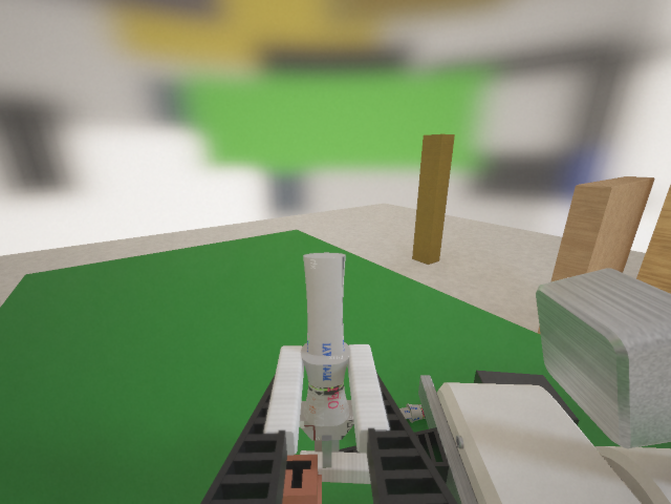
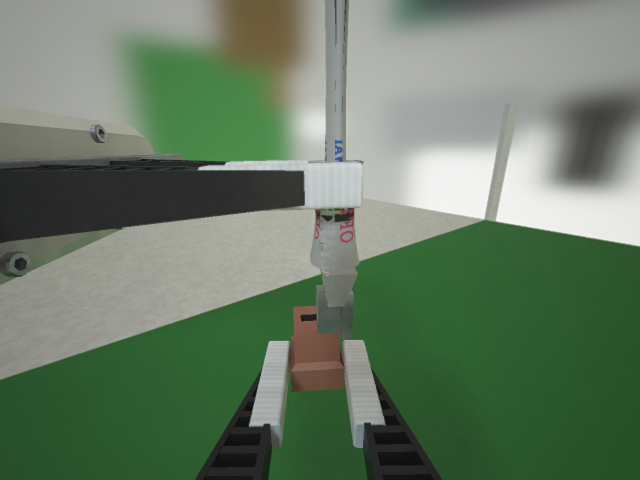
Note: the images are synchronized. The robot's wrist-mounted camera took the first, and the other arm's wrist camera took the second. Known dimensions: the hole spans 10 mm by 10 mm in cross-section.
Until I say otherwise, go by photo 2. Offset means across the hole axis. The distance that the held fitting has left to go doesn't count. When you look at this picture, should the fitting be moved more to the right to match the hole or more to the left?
left
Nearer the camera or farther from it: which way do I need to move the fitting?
Farther from it.
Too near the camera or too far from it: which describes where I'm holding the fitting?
Too near the camera.
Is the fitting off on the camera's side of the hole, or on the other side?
the camera's side
